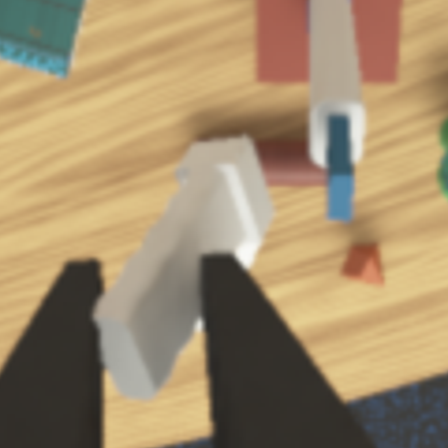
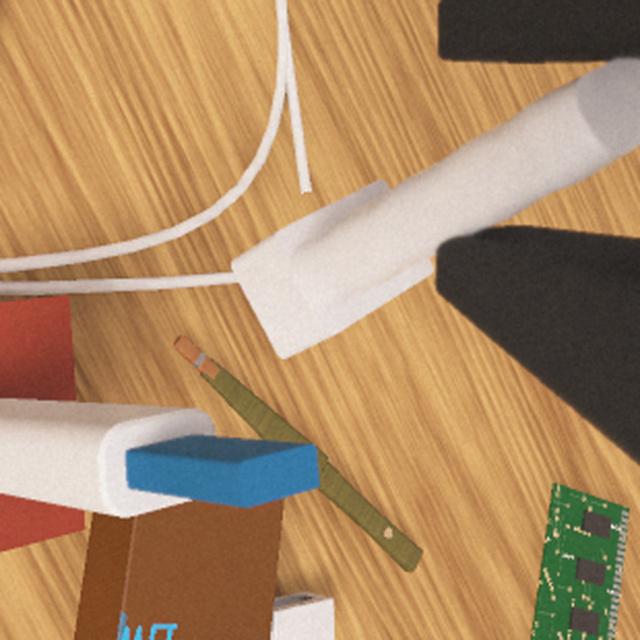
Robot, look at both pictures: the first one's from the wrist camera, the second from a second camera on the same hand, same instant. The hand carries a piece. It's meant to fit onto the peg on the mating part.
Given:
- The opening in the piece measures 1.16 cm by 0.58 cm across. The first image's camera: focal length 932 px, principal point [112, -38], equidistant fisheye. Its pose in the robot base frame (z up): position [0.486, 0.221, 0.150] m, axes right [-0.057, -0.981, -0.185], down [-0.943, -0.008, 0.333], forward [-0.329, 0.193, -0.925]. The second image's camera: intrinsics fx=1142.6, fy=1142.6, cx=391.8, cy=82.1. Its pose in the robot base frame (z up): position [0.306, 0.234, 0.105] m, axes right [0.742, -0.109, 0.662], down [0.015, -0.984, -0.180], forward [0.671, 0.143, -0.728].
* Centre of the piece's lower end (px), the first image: [234, 179]
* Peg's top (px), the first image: [341, 198]
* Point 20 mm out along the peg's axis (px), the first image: [343, 260]
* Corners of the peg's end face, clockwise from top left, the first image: [329, 175], [355, 176], [351, 221], [326, 220]
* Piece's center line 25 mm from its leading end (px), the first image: [187, 256]
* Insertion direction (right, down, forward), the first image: [0.18, -0.33, 0.92]
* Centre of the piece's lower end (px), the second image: [310, 280]
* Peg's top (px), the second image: [280, 475]
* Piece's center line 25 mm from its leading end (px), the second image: [443, 204]
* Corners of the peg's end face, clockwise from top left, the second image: [238, 462], [315, 442], [320, 487], [242, 509]
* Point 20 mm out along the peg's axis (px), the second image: [399, 489]
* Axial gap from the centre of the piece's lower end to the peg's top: 2.0 mm
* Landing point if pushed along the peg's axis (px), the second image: [300, 280]
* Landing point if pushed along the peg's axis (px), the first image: [235, 173]
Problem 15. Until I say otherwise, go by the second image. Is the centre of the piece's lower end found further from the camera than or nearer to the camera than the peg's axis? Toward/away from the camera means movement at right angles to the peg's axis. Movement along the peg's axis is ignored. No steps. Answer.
Further
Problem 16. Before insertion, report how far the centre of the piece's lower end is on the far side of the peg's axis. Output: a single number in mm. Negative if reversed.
+1.9
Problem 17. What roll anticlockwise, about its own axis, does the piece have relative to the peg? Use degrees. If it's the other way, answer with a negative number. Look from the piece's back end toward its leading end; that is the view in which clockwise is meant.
+18
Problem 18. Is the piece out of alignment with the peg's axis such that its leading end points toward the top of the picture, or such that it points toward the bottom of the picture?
Down
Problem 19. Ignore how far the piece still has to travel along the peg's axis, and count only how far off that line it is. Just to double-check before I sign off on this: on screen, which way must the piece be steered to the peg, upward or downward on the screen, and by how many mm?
Downward, 21.6 mm
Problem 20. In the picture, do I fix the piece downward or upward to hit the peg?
Fix it downward in the picture.
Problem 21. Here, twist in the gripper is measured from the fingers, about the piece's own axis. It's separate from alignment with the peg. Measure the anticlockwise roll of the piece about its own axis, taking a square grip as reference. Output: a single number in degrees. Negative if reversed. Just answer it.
+18
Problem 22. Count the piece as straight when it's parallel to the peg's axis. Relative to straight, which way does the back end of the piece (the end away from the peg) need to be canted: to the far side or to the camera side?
Far side
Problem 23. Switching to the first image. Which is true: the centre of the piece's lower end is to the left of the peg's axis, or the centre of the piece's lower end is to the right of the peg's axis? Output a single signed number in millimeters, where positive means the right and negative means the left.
-21.0
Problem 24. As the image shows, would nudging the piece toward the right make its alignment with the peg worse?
No
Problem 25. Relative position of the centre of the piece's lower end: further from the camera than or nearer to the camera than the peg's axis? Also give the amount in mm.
Nearer, 5.4 mm
